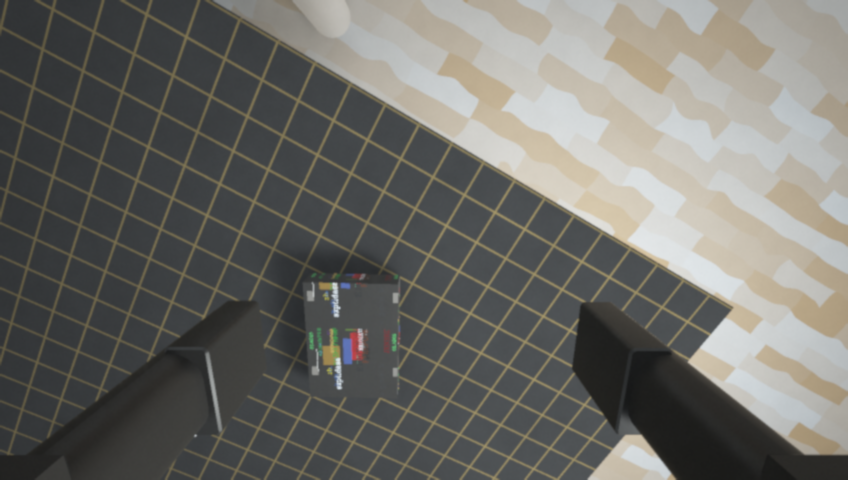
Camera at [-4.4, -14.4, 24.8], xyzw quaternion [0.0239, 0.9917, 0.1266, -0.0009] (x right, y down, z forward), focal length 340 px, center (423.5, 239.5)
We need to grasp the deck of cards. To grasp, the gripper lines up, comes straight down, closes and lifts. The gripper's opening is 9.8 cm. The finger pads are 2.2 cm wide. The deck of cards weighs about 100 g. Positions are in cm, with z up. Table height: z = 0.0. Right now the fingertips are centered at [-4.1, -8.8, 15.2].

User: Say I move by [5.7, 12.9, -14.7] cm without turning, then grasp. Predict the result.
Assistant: It's held firmly, and lifts cleanly.

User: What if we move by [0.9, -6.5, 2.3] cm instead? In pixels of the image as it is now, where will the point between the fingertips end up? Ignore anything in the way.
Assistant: [359, 107]

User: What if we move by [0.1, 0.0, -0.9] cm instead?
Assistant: [418, 323]

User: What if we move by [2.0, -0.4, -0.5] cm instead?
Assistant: [359, 321]
